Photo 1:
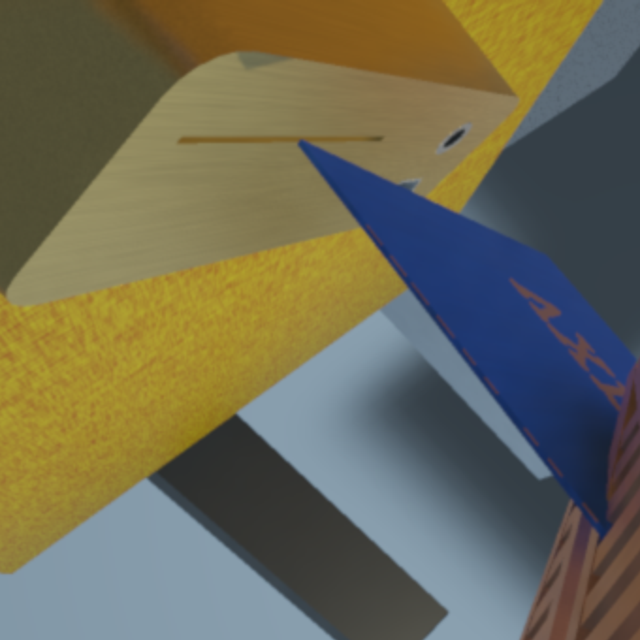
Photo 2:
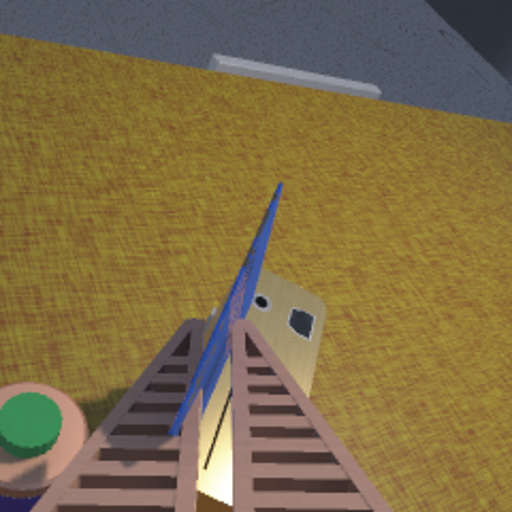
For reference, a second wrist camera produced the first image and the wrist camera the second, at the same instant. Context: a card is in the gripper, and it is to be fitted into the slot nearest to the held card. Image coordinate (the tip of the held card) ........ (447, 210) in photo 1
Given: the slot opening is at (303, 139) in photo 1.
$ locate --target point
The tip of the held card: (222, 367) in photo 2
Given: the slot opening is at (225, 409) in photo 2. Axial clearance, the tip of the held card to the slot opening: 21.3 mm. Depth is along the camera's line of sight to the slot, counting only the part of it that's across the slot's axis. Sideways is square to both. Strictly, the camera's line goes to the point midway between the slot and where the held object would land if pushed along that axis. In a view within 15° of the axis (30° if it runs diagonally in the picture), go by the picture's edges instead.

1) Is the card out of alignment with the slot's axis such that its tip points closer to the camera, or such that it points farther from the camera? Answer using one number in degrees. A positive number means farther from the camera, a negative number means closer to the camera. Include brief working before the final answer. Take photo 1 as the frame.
If it were straight, the card would be seen about 81° from end-on
It's seen about 48° from end-on
Its back end leans 81 - 48 = 33° closer to the camera, so its tip points farther from the camera
=> 33
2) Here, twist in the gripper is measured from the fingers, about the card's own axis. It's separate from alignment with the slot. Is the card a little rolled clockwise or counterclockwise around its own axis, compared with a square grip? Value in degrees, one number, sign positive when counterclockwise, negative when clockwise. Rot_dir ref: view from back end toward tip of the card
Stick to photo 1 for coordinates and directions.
-22
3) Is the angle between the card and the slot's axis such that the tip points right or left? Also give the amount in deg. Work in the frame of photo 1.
right, 2°
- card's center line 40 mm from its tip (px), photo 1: (591, 383)
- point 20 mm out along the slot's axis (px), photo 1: (397, 244)
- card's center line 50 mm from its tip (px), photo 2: (225, 339)
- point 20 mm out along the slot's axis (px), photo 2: (245, 383)
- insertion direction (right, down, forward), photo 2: [-0.36, 0.55, 0.75]
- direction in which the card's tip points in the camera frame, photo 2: [-0.01, 0.18, 0.98]
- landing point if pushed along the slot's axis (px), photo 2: (202, 395)
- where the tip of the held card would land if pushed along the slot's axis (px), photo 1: (348, 95)
